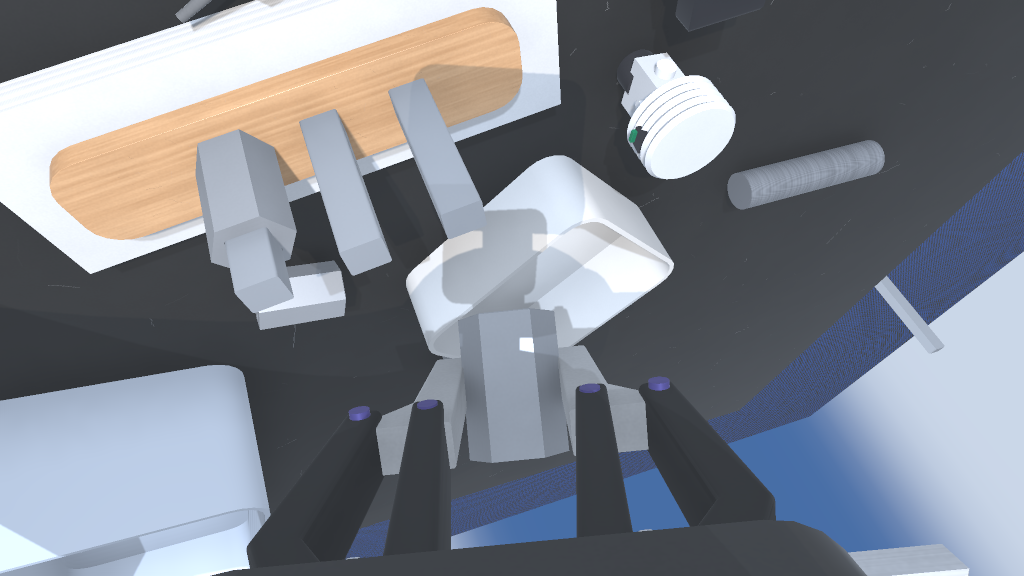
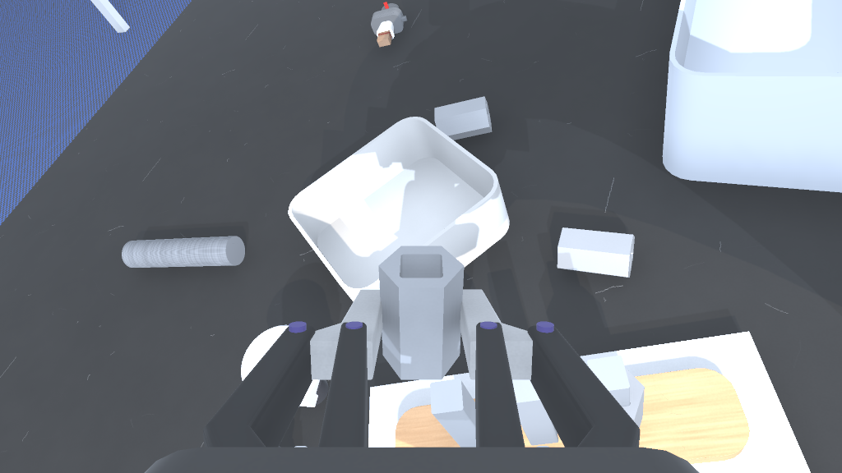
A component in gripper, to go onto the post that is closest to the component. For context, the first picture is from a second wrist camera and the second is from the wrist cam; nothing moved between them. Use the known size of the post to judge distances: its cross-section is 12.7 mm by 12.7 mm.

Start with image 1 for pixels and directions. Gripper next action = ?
Swing the component's rear end 18 degrees right and 21 degrees to the near side, pivoting on its leading end. Shift the component 2.3 mm to the near side. Then slide it straight on.
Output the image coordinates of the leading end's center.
(505, 315)
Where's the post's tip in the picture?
(464, 220)
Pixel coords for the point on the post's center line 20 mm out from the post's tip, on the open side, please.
(487, 272)
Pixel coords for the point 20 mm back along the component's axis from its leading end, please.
(513, 388)
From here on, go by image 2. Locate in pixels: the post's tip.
(446, 396)
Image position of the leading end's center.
(421, 355)
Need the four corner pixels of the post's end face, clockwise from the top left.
(430, 382), (461, 378), (463, 410), (431, 414)
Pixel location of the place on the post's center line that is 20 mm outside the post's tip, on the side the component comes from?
(432, 376)
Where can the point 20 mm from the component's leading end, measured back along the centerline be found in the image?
(421, 310)
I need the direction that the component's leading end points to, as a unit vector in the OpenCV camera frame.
[0.00, 0.86, 0.51]
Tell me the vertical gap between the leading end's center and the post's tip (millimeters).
33.5
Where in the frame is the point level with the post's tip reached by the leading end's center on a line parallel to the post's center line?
(446, 390)
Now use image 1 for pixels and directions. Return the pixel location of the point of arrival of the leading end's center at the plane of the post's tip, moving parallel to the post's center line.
(465, 224)
